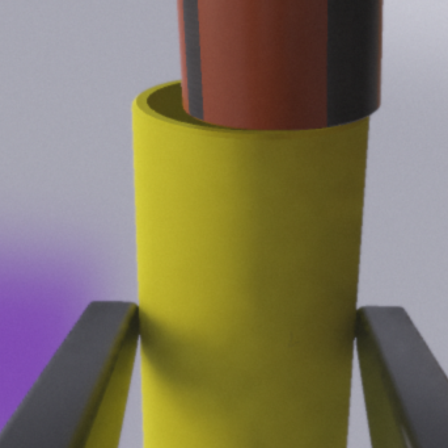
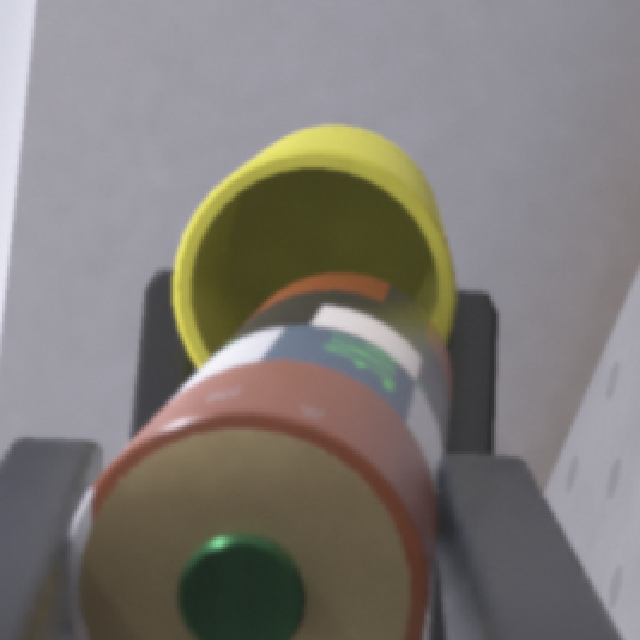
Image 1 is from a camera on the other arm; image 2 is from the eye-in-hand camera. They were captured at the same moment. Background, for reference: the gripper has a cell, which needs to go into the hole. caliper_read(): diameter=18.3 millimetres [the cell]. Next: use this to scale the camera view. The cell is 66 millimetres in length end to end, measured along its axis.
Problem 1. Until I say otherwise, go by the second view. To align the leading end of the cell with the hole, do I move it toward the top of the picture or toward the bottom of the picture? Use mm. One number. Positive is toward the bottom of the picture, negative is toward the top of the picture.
-7
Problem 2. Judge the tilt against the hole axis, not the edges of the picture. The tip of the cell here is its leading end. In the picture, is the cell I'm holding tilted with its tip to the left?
No
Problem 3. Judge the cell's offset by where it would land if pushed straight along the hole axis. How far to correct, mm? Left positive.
2 mm
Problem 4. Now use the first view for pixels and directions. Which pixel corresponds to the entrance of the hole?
(252, 101)
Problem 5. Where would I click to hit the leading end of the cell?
(282, 106)
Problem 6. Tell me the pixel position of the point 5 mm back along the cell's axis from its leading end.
(281, 52)
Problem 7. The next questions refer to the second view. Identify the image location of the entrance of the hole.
(314, 292)
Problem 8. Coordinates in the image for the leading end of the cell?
(342, 381)
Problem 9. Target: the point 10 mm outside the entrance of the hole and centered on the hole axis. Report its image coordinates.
(309, 308)
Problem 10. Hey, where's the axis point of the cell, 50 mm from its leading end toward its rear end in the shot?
(277, 522)
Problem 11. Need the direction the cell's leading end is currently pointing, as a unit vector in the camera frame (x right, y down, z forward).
[0.04, -0.23, 0.97]
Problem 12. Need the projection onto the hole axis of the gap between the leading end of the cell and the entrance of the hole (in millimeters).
1 mm
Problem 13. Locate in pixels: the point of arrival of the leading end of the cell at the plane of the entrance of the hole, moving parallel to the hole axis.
(342, 378)
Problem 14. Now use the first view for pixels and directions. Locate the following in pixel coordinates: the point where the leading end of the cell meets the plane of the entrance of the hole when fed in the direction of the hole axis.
(281, 122)
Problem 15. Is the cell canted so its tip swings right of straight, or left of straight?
Right
